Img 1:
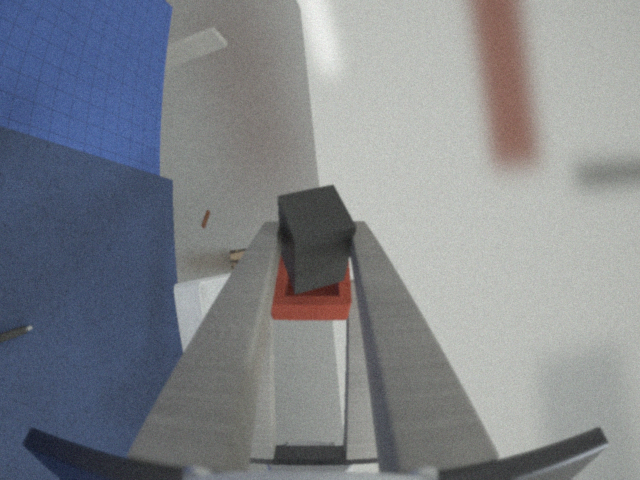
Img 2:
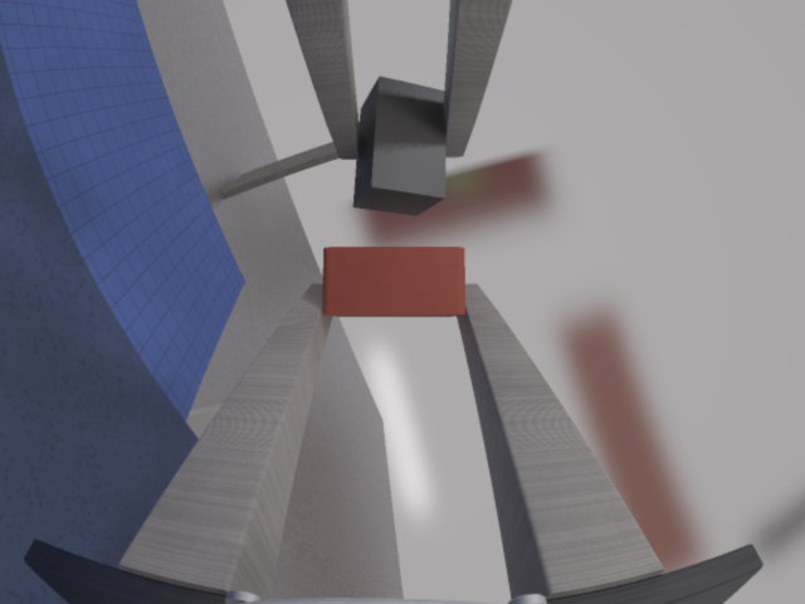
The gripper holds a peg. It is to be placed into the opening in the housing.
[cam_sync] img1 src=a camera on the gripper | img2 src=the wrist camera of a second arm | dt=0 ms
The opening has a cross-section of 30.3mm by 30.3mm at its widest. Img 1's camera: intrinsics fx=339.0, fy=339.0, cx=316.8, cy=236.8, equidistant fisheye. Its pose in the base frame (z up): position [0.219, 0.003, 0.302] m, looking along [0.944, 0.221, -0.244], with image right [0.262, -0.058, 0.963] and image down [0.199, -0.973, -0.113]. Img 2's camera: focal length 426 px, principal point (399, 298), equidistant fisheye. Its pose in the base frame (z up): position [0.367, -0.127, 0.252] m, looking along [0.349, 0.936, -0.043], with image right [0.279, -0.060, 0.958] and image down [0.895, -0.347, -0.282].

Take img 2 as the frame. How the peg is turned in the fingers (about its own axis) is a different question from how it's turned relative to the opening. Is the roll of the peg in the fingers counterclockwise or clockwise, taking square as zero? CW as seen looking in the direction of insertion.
Counterclockwise
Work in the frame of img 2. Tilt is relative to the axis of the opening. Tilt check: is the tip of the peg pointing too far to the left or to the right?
left
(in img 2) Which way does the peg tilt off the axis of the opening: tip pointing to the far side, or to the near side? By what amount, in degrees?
Near side, 1°
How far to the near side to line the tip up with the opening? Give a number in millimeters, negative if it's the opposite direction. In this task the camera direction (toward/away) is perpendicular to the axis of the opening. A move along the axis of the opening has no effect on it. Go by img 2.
-7.4
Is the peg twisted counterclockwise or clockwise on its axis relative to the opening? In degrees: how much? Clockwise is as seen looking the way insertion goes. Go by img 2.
Counterclockwise, 19°
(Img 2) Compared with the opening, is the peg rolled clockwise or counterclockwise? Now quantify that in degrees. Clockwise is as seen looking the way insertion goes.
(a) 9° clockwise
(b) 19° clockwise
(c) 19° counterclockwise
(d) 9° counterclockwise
c
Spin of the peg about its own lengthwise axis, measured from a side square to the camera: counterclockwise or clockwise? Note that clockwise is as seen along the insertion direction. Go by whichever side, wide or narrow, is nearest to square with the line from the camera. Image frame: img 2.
Counterclockwise
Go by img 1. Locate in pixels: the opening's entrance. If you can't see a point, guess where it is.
(311, 272)
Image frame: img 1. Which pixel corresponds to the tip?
(311, 266)
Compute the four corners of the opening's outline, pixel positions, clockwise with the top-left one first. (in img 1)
(286, 250), (336, 251), (338, 295), (284, 295)
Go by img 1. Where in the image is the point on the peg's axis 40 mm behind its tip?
(315, 216)
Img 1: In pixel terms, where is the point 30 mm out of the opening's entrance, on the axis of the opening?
(311, 242)
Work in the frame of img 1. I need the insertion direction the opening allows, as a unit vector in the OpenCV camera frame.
[-0.02, 0.60, 0.80]
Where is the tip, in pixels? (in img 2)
(396, 202)
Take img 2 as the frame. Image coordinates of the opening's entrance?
(397, 256)
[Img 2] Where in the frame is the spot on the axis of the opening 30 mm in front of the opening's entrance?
(397, 180)
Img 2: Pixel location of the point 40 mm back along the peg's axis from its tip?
(401, 107)
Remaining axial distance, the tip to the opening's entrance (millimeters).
18.7 mm
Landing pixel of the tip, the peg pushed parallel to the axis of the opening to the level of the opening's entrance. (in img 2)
(396, 253)
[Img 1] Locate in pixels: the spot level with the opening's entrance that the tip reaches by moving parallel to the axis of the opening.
(311, 283)
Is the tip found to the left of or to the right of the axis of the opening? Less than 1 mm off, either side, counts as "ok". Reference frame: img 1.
ok
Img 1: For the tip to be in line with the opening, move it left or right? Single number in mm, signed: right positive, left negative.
0.3
